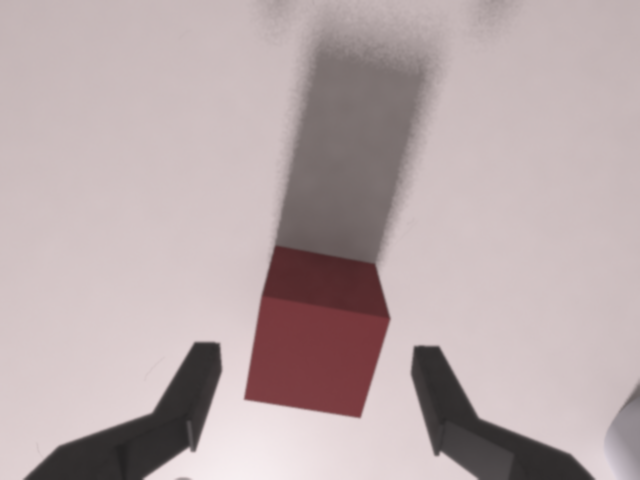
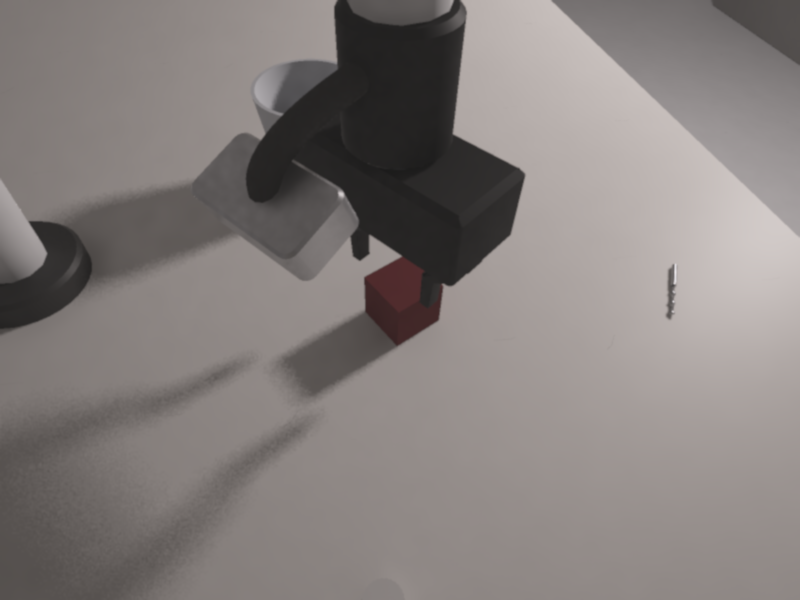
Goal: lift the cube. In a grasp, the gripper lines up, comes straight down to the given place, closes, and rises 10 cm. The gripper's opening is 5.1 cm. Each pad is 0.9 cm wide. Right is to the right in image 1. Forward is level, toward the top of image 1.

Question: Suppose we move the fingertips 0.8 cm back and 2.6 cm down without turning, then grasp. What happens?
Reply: It's held firmly, and lifts cleanly.

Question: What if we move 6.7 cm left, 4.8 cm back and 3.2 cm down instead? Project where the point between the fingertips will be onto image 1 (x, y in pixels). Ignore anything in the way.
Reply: (141, 409)
